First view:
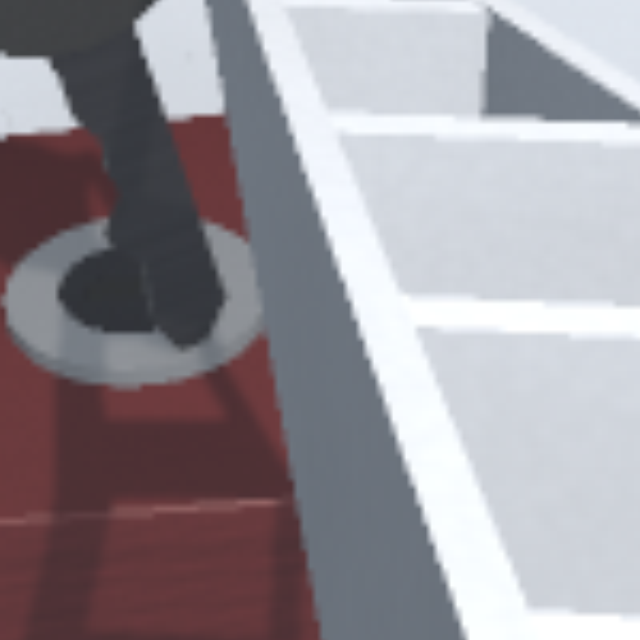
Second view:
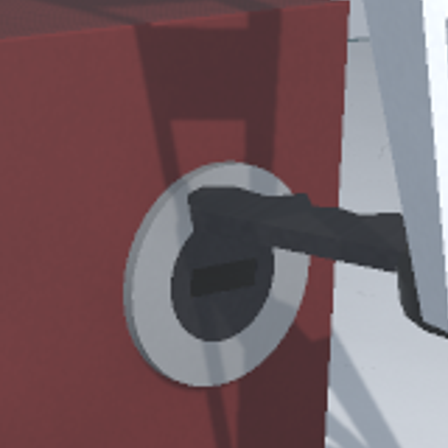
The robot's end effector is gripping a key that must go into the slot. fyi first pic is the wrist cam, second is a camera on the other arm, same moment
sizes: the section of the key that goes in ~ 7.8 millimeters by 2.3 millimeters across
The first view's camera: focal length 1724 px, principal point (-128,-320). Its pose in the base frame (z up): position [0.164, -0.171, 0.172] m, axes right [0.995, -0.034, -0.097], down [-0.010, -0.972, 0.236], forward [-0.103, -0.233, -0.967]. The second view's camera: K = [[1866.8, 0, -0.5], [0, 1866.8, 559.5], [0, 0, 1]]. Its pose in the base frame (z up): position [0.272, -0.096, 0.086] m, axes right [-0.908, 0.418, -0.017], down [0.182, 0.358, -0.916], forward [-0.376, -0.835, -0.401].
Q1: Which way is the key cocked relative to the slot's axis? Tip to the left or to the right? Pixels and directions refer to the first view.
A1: Right

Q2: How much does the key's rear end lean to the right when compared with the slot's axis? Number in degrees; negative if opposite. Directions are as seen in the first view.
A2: -10

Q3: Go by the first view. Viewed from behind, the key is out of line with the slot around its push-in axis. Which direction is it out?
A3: Counterclockwise

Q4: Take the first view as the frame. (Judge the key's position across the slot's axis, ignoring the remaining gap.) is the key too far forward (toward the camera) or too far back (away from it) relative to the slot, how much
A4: too far forward, 8.8 mm

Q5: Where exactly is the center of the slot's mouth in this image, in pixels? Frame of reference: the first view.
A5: (135,286)

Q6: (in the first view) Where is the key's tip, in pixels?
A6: (190,338)

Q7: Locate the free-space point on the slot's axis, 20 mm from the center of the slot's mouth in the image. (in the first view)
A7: (104,82)

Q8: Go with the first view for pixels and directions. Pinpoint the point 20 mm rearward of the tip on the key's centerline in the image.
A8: (118,130)

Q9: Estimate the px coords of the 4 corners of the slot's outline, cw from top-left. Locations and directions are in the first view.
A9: (87,281), (182,272), (185,292), (87,301)

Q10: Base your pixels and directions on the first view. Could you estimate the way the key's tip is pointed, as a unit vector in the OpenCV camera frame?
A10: [0.33, 0.92, 0.20]

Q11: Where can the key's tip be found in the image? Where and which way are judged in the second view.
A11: (196,200)

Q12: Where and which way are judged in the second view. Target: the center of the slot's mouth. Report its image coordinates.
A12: (223,277)

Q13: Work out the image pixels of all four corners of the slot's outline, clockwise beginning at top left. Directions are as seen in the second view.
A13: (191,269), (255,257), (254,285), (190,298)

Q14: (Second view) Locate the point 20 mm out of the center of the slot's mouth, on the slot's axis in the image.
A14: (353,321)

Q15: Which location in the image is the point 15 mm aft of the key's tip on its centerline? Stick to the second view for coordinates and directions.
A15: (311,223)

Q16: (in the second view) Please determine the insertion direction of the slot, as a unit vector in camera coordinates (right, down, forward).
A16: [-0.53, -0.33, 0.78]

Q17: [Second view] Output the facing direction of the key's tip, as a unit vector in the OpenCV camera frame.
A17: [-0.67, -0.28, 0.69]

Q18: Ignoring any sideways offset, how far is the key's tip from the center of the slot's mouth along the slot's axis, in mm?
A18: 0.4 mm

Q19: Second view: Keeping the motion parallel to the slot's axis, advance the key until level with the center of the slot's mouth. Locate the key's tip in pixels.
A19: (193,200)

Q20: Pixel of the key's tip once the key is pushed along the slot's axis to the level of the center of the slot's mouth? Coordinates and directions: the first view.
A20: (190,342)

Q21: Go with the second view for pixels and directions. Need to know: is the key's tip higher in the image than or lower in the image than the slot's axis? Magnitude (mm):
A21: 6.6 mm higher
